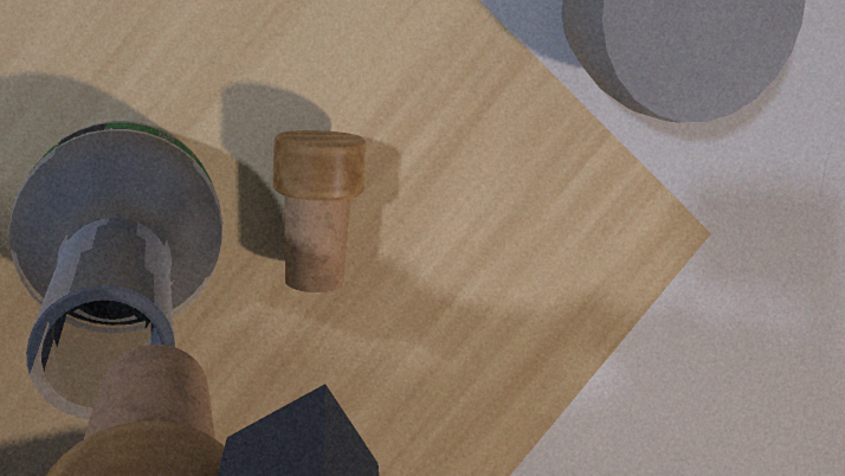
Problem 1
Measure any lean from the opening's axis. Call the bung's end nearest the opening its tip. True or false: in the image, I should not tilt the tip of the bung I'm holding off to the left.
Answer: False
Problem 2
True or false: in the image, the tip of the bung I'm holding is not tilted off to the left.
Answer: True
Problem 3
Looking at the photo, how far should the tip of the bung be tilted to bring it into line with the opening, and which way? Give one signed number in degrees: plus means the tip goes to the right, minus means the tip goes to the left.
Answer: -2°
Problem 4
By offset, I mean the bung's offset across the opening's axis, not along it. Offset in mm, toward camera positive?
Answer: -3 mm
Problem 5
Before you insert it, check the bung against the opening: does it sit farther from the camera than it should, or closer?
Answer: Farther
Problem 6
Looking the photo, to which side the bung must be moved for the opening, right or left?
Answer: Left
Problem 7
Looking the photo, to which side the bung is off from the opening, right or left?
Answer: Right
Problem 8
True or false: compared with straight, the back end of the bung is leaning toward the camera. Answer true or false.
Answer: false
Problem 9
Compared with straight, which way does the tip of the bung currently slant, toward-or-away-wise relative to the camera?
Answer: Toward the camera
